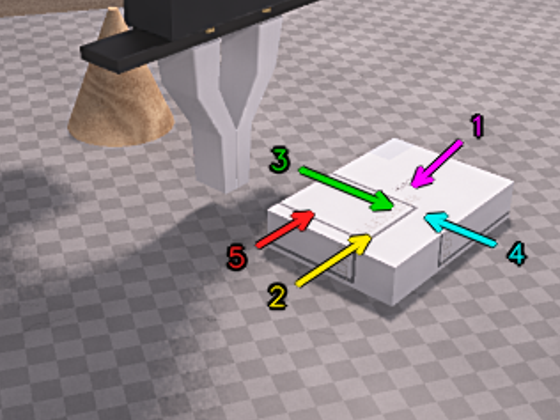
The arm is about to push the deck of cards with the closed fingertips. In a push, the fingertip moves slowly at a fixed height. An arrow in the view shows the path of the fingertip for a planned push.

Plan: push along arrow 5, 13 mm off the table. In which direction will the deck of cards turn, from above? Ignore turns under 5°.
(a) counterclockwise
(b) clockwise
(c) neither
b
